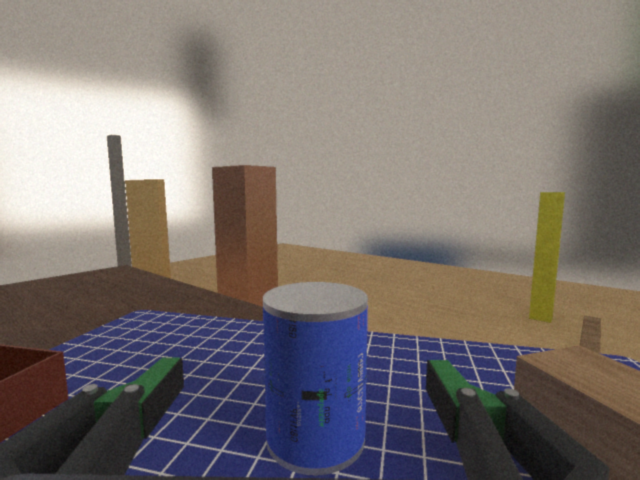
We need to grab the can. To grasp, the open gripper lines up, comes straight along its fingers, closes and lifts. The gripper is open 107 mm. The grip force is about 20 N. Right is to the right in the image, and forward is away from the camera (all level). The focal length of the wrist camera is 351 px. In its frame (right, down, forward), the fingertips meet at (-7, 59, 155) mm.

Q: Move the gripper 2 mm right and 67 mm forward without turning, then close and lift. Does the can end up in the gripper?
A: No.

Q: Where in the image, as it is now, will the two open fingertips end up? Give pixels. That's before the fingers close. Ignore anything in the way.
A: (228, 317) and (398, 318)
